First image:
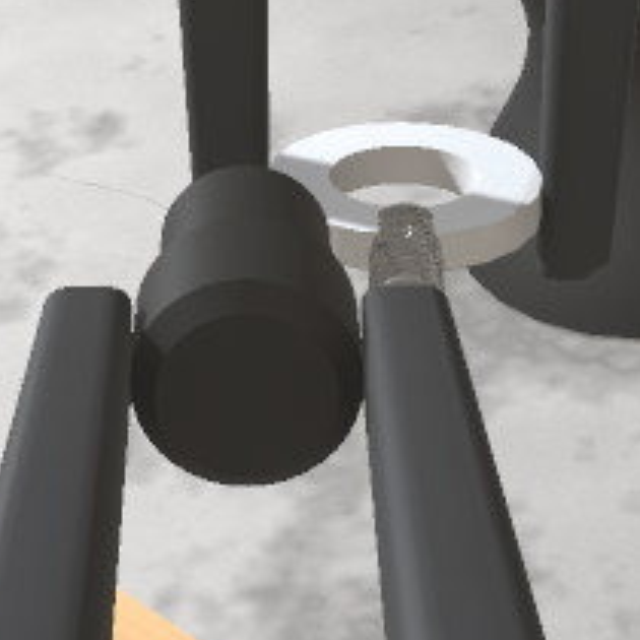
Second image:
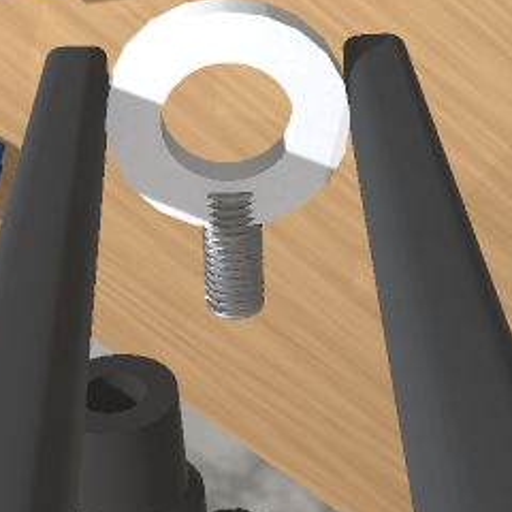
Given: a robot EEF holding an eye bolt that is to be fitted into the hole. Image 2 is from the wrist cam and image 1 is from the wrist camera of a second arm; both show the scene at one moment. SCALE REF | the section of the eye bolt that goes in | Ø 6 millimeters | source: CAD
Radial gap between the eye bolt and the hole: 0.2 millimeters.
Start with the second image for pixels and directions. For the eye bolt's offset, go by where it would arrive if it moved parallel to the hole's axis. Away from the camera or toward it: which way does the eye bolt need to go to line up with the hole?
toward
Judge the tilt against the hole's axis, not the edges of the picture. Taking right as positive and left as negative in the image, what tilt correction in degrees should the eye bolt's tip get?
3°
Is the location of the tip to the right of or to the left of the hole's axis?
Right
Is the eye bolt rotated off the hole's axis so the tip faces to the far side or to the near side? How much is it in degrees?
Far side, 1°
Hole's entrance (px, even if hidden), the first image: (245, 243)
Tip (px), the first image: (407, 310)
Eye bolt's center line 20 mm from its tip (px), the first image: (404, 202)
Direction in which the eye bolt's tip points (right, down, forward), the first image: [-0.05, 0.39, -0.92]
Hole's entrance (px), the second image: (112, 392)
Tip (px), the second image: (235, 304)
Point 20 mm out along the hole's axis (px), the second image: (90, 215)
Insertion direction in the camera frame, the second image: [0.10, 0.92, 0.38]
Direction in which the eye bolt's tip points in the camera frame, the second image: [0.05, 0.92, 0.39]
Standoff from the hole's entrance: 4.0 mm
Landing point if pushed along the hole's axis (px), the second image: (238, 337)
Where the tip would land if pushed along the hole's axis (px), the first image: (410, 334)
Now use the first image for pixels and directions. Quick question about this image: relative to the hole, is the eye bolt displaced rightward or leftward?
It's displaced rightward.
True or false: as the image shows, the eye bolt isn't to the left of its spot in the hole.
True
